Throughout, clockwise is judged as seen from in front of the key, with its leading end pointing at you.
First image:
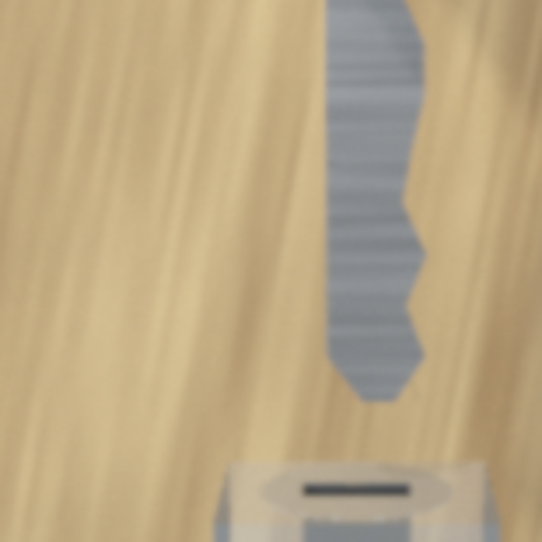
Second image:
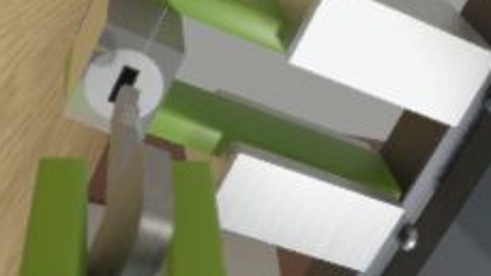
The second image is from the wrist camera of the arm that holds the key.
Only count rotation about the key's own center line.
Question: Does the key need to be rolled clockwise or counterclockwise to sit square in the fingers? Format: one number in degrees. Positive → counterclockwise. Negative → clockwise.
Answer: -20
